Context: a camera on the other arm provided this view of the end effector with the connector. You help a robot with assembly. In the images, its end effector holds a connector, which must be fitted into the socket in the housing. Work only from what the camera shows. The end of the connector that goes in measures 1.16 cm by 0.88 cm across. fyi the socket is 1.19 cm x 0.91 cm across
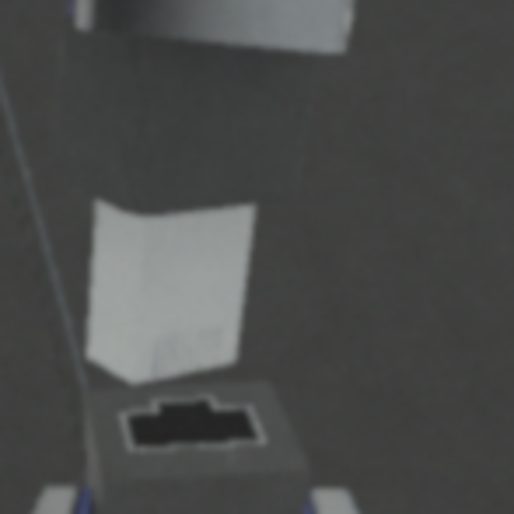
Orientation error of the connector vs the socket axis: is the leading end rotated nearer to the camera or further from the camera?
Nearer
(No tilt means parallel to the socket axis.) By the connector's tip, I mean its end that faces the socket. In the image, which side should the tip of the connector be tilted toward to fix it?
Right
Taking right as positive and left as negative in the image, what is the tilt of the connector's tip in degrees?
-5°
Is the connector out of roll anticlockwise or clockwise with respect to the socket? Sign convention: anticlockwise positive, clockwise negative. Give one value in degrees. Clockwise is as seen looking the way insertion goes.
30
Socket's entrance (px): x=191, y=427
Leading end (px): x=161, y=361
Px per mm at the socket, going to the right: 10.7
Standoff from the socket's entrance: 7.0 mm
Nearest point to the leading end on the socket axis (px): x=193, y=357
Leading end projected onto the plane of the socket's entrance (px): x=161, y=431
